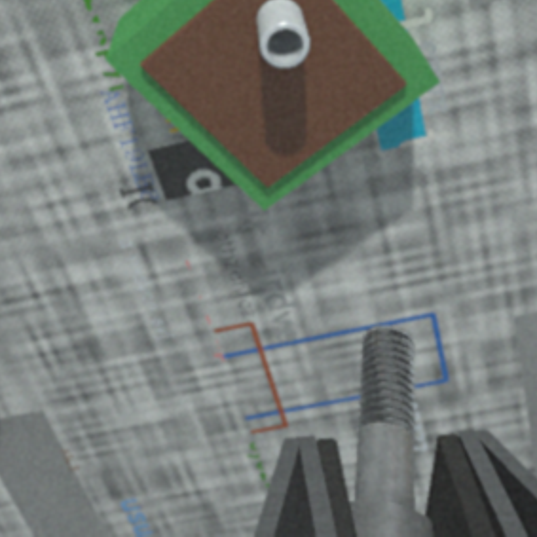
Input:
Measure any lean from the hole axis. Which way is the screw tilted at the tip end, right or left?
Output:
Right

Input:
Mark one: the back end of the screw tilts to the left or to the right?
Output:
left

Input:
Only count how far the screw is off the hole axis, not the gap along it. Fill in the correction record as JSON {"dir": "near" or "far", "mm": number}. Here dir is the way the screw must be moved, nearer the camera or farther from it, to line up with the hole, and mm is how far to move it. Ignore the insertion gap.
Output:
{"dir": "near", "mm": 7}

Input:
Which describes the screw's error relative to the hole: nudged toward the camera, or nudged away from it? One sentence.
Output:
It's nudged away from the camera.

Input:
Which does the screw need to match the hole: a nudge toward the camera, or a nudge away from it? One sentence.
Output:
It needs a nudge toward the camera.

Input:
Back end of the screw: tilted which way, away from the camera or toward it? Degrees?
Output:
Away from the camera, 13°

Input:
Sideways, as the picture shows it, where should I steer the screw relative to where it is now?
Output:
Further left

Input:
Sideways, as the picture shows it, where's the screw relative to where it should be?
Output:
Too far right

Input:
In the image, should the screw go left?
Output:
Yes
